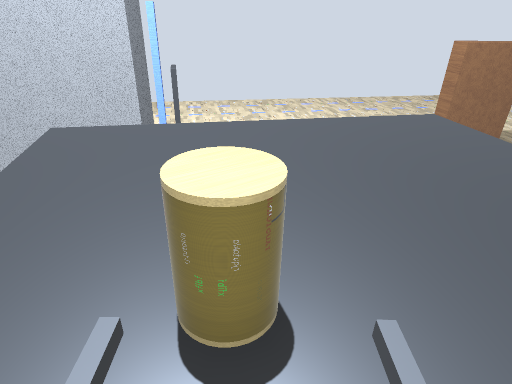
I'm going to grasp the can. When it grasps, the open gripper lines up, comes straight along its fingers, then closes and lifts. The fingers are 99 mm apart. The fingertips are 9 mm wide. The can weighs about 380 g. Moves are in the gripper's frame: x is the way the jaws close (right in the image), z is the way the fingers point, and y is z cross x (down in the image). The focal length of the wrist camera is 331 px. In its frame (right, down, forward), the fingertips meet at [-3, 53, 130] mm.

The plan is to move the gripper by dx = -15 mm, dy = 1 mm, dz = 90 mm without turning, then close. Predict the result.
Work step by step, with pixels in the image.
Open fingertips: [148, 209] and [305, 212]
Their height above the table: 80 mm
Way in: clear.
The fingers overlap it by 38 mm from their tips.
Width at the pads: 73 mm
Once gripped, the pads press on it head-on.
Weight: about 380 g
Center of mass: [226, 243]
The pads can hold that.
Answer: It's held firmly, and lifts cleanly.

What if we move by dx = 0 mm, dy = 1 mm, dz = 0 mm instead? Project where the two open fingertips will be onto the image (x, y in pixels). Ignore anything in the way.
[122, 327] and [373, 329]
